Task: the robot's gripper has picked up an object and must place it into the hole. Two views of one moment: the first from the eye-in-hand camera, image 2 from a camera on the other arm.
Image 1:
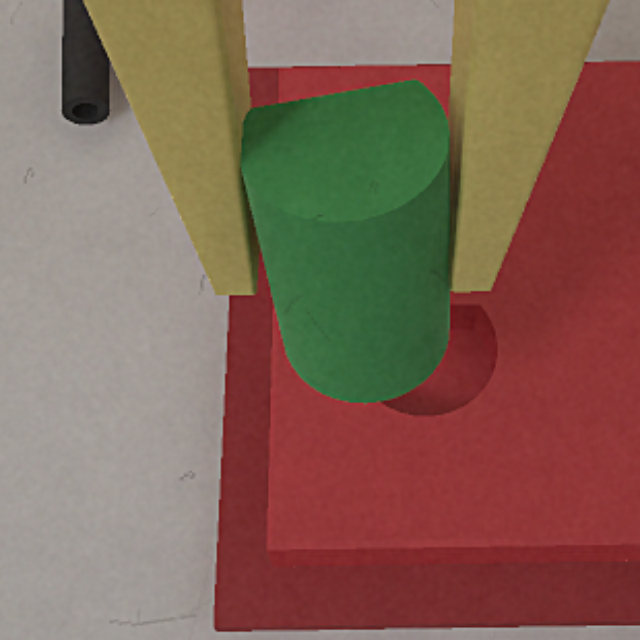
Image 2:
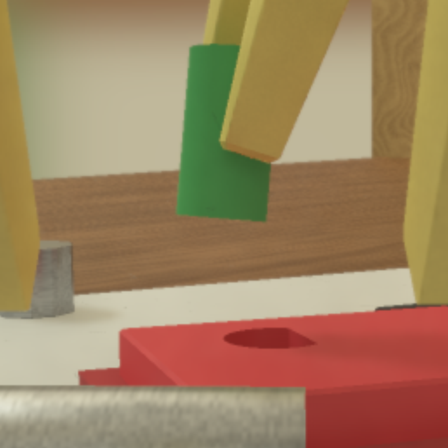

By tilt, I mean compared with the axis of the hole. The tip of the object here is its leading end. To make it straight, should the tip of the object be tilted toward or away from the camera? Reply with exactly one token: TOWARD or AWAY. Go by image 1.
AWAY
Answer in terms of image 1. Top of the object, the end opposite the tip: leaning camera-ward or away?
Away
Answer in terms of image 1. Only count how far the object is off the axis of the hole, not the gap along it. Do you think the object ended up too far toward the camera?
Yes
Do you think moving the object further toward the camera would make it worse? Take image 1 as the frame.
Yes
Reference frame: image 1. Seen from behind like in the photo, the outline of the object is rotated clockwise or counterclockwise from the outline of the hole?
counterclockwise
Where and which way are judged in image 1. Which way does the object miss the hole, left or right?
left
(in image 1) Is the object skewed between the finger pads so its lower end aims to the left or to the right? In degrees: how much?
4° right
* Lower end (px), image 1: [365, 327]
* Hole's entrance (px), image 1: [423, 345]
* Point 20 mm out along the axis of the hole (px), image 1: [429, 288]
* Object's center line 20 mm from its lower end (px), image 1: [355, 239]
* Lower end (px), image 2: [223, 218]
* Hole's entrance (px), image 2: [274, 337]
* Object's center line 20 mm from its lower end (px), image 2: [230, 131]
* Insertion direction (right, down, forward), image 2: [0.01, 1.00, 0.09]
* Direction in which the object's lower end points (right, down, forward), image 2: [-0.08, 1.00, 0.00]
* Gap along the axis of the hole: 26.7 mm
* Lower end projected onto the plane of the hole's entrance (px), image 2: [225, 332]
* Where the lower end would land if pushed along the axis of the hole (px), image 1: [365, 399]
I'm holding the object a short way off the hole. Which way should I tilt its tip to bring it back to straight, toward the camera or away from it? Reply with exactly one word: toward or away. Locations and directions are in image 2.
away
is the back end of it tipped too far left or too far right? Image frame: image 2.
right
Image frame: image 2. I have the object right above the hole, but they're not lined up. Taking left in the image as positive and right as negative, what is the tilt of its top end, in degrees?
-5°
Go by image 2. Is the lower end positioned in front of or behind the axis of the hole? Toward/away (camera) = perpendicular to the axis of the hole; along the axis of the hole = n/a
Behind
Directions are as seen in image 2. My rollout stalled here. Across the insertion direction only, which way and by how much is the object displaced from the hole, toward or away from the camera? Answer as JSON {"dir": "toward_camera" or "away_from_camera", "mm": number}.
{"dir": "away_from_camera", "mm": 6.1}
